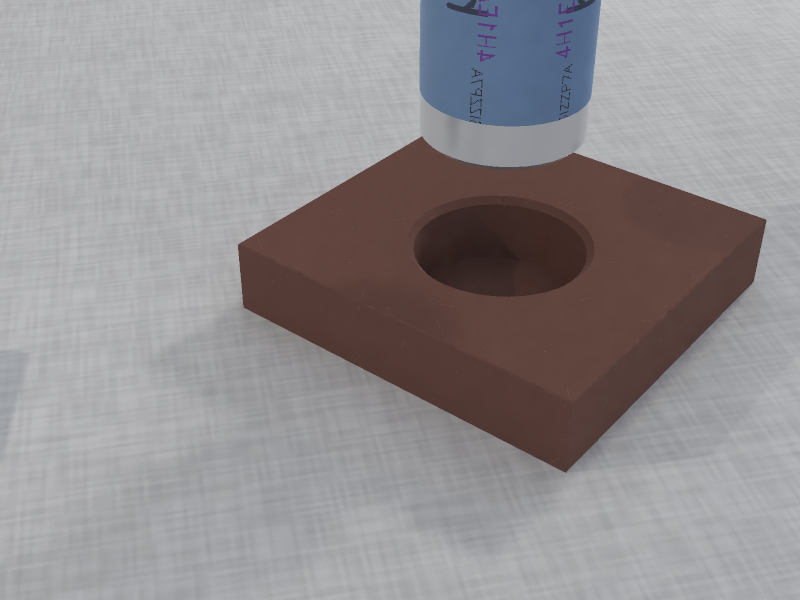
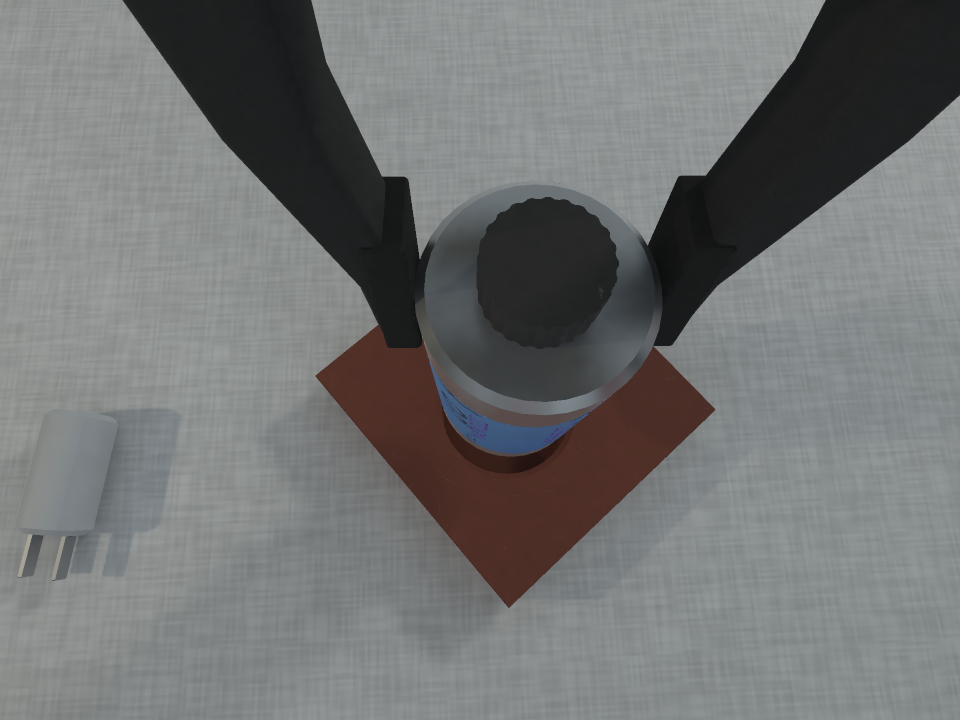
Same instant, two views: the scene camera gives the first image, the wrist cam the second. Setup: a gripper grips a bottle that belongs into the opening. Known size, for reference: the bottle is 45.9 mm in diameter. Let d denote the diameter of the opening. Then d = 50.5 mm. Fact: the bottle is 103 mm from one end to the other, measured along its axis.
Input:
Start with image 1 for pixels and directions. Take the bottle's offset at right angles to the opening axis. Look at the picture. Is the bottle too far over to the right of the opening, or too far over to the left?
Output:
left
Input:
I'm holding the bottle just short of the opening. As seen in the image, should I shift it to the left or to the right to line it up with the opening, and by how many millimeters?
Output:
To the right, 1 mm
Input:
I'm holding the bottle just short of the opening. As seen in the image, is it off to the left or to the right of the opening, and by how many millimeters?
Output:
To the left, 1 mm
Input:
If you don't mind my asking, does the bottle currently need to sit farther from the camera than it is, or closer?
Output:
closer
